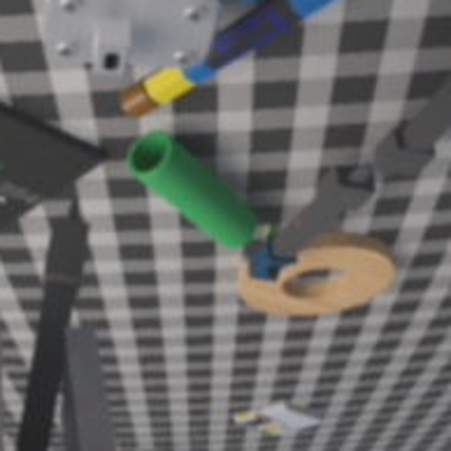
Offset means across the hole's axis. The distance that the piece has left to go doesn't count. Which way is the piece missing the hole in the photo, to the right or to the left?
It's missing it to the left.
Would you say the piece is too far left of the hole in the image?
Yes
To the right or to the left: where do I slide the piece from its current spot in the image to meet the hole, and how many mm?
To the right, 6.1 mm
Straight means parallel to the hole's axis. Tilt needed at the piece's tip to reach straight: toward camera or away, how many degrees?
Away, 7°
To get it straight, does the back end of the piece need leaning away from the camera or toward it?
Toward the camera
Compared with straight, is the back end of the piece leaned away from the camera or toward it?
Away from the camera
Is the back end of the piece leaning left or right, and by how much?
Left, 7°
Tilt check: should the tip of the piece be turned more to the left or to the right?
left
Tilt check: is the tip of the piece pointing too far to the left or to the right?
right
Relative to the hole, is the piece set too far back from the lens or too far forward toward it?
Too far back from the lens, 6.5 mm.
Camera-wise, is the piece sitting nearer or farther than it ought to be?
farther
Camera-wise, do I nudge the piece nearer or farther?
nearer
